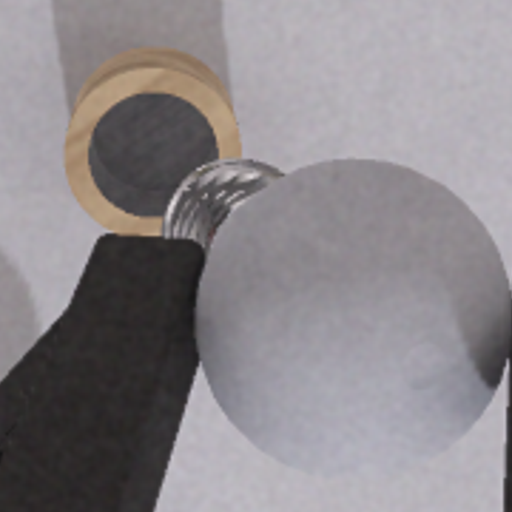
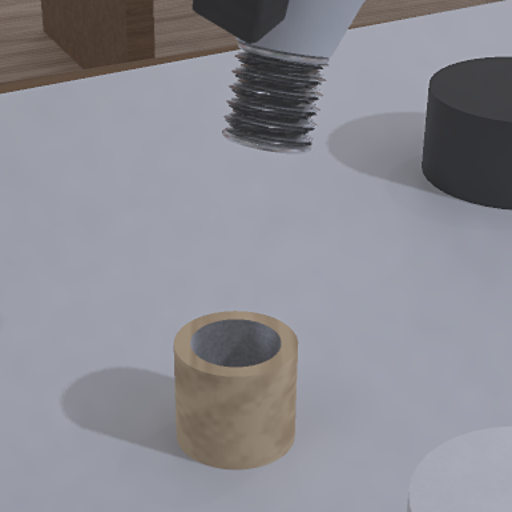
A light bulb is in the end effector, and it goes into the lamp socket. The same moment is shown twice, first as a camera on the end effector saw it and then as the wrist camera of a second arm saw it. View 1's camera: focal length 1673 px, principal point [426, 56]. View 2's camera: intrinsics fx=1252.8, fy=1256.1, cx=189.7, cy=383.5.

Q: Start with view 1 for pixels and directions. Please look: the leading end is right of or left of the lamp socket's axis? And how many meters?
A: right, 0.0071 m

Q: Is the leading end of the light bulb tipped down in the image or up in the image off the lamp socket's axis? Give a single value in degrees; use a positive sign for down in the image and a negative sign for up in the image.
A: -1

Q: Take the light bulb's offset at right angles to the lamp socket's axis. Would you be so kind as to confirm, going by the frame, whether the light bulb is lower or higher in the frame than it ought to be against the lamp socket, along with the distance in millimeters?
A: Lower, 0.6 mm

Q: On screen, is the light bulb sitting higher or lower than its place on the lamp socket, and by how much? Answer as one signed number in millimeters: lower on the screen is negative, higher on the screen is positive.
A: -0.6 mm
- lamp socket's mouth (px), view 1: [153, 155]
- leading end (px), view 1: [229, 226]
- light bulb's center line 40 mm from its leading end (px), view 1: [411, 358]
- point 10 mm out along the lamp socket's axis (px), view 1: [153, 174]
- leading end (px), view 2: [266, 143]
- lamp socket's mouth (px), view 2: [235, 342]
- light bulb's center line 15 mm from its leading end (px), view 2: [285, 40]
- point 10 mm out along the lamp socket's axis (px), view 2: [236, 287]
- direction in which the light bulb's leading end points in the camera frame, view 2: [-0.16, 0.93, 0.34]
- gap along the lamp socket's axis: 0.0310 m
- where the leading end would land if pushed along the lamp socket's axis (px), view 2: [263, 324]
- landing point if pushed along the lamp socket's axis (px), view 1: [217, 158]

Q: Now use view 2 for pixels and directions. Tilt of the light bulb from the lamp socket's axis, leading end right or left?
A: left

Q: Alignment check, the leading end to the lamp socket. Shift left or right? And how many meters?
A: left, 0.0043 m

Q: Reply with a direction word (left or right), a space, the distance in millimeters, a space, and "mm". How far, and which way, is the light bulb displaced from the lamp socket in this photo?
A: right 4.3 mm
